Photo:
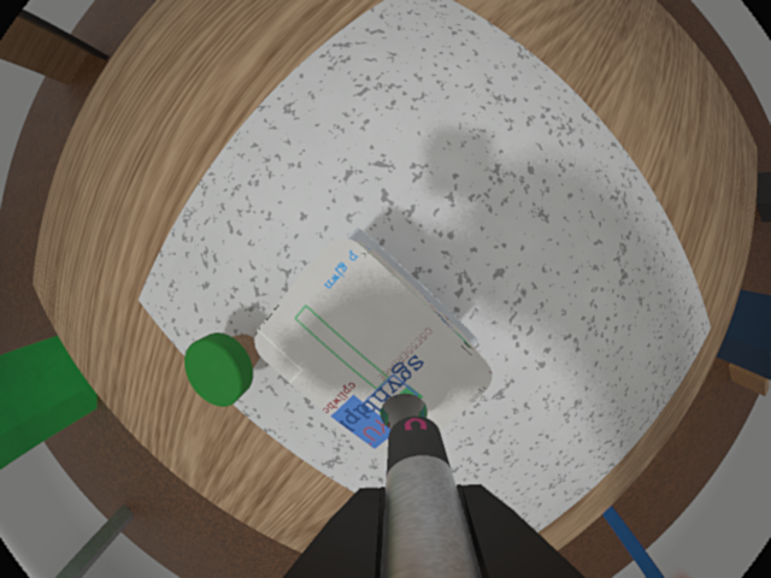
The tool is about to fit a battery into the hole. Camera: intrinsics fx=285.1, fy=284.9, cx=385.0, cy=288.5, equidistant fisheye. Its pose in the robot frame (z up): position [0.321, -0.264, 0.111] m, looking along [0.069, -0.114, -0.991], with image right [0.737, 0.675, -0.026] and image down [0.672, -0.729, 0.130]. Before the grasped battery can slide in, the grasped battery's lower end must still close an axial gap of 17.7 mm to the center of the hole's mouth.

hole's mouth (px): [404, 413]
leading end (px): [414, 437]
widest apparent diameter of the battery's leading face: 53 px
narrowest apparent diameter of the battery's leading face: 43 px
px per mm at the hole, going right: 3.0
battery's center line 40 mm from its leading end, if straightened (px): [427, 569]
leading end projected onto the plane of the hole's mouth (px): [411, 405]
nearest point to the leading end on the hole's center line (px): [406, 446]
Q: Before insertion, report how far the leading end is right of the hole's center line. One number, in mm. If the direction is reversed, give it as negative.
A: 3
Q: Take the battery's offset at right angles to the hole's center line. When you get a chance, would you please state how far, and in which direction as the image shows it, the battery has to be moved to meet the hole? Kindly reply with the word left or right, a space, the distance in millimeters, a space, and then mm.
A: left 3 mm
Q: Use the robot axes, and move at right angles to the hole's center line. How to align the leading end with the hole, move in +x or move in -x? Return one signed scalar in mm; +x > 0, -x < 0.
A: 1
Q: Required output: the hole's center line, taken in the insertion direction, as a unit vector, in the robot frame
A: [0.00, 0.00, -1.00]
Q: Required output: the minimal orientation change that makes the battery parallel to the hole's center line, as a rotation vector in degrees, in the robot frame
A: [4, 4, 0]
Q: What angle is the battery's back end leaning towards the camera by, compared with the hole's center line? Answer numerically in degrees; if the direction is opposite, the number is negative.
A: 6
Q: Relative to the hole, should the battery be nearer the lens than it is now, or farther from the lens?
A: Farther
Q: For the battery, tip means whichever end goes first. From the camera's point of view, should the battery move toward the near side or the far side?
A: Toward the far side.
